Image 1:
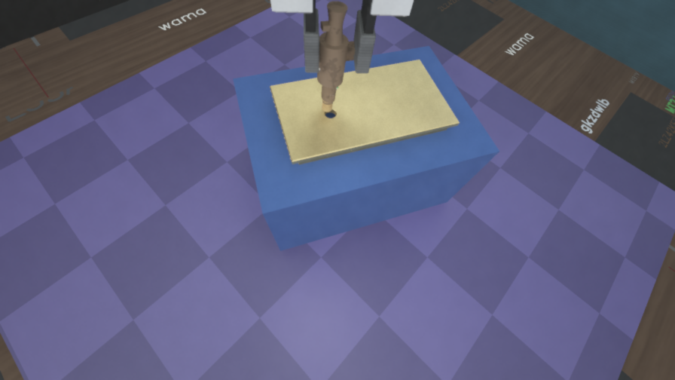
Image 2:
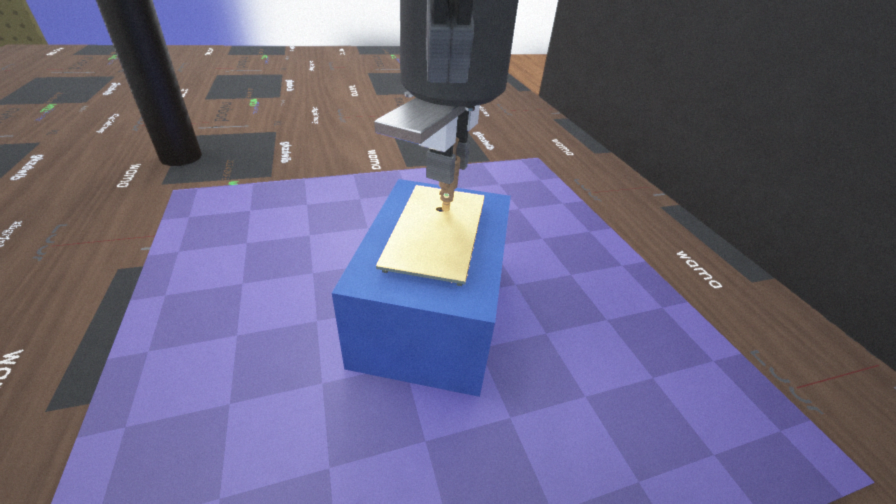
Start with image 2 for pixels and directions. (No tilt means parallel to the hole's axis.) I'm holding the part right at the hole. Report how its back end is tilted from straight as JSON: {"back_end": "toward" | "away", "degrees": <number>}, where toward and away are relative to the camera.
{"back_end": "toward", "degrees": 3}
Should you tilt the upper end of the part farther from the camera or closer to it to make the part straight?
farther
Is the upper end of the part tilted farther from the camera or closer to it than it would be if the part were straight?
closer
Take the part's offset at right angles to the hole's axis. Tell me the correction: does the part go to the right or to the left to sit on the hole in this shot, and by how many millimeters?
To the left, 3.7 millimeters
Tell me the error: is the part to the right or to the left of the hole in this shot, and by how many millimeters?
To the right, 3.7 millimeters
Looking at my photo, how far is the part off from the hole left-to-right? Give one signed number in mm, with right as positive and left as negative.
+3.7 mm
